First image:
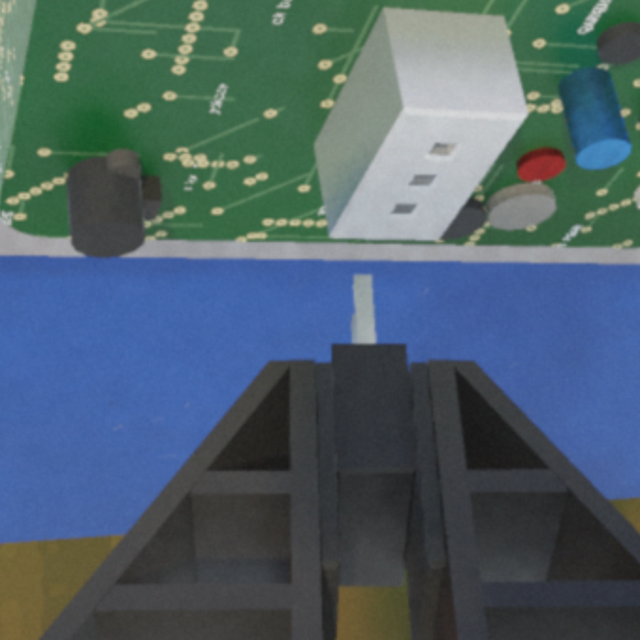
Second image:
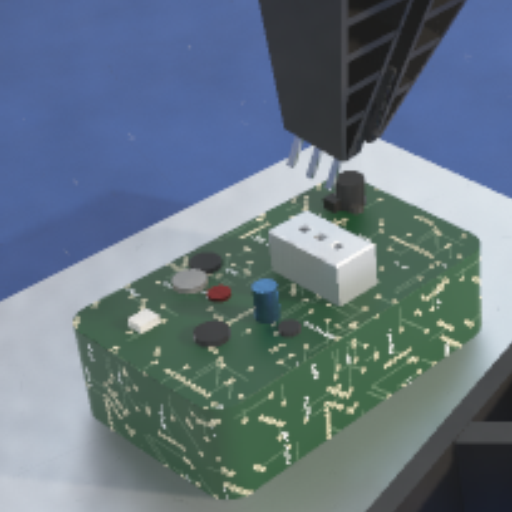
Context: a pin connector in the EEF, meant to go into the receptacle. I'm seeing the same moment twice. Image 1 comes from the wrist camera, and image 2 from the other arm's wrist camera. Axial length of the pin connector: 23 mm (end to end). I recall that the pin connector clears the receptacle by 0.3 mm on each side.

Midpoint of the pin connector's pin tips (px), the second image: (310, 176)
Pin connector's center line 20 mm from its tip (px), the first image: (370, 501)
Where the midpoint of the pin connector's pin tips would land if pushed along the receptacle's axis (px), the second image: (313, 214)
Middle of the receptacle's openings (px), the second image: (321, 236)
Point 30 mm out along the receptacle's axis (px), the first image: (488, 498)
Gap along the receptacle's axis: 0.0100 m
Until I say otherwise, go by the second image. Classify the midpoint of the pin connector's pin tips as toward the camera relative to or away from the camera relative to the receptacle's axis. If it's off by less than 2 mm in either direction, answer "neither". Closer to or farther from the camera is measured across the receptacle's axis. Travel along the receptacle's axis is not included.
Away
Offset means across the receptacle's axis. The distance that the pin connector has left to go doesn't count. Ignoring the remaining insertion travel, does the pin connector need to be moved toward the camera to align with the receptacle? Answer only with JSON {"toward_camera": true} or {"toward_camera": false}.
{"toward_camera": true}
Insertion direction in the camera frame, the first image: [-0.14, -0.88, 0.45]
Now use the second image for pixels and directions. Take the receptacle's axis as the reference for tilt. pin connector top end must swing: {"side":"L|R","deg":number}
{"side":"L","deg":18}
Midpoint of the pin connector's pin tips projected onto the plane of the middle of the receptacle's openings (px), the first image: (343, 225)
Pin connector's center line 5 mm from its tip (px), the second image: (315, 158)
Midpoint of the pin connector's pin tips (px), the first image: (359, 320)
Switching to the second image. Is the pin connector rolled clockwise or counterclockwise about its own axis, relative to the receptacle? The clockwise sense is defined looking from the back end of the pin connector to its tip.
Counterclockwise
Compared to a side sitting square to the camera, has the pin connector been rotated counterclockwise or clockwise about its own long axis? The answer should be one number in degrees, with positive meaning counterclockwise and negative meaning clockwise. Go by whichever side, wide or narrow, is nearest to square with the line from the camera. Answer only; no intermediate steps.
-24
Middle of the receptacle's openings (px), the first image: (423, 182)
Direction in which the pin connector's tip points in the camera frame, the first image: [-0.02, -0.72, 0.70]
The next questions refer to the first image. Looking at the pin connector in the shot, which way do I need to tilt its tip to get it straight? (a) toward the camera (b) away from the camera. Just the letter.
a
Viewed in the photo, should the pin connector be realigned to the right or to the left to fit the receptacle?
Right
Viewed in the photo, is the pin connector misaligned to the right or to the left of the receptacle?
Left
